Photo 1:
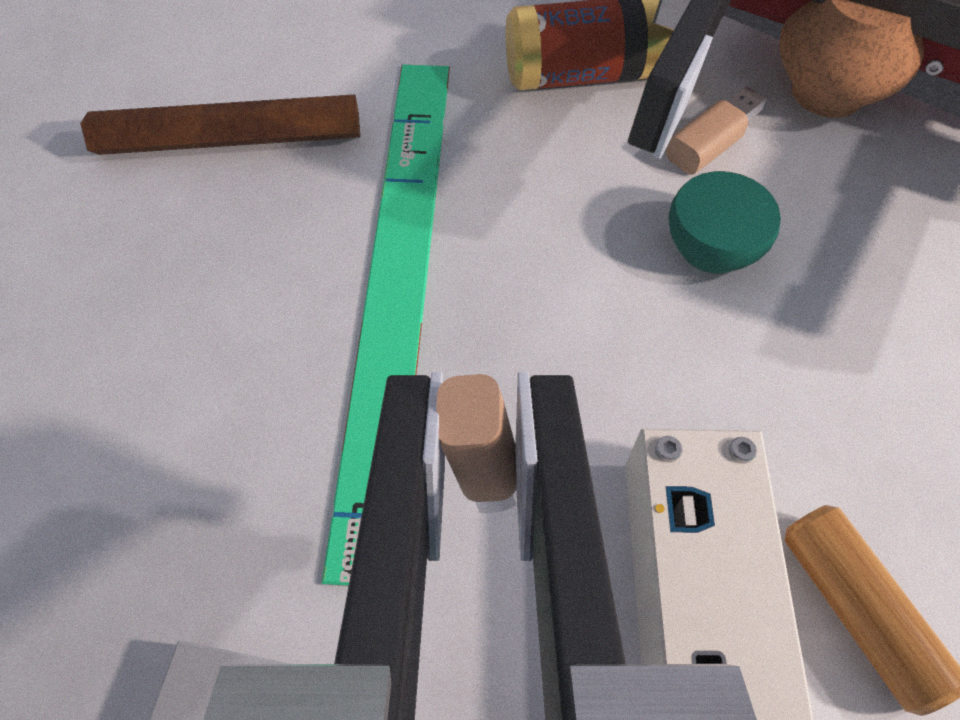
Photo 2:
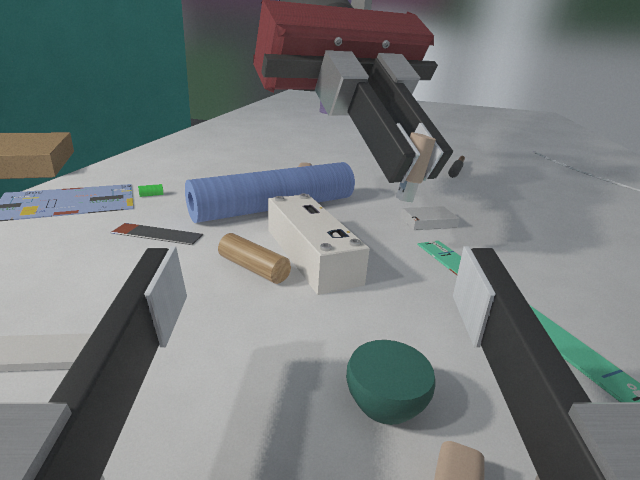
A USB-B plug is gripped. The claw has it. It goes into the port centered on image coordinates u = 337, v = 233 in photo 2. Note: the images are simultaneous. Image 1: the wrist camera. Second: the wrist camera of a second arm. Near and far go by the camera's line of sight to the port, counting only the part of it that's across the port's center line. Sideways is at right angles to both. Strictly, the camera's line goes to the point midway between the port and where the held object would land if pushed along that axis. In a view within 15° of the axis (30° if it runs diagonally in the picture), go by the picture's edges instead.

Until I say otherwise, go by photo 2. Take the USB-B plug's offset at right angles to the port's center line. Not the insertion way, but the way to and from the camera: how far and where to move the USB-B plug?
25 mm closer to the camera
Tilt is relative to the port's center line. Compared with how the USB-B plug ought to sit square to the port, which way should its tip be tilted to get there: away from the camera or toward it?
Away from the camera
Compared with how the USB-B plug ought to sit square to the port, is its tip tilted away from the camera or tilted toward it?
Toward it
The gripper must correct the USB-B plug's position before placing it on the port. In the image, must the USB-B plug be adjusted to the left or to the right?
To the left
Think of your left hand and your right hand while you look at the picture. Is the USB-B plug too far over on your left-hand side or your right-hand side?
It's too far over on the right-hand side.
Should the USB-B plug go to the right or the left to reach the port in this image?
The left
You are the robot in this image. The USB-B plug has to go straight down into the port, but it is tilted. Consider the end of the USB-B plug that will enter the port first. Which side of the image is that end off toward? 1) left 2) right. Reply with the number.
1
